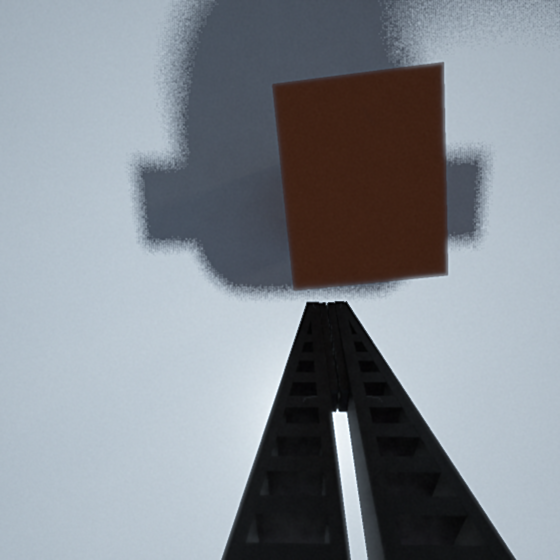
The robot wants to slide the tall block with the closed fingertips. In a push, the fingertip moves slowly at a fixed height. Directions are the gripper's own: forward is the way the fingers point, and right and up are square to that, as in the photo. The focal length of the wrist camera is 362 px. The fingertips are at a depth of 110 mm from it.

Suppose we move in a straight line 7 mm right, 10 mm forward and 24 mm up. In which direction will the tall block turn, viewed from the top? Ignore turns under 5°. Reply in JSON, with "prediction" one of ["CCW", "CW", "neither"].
{"prediction": "CCW"}

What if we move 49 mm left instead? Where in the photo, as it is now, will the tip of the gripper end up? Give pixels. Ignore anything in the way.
(165, 312)
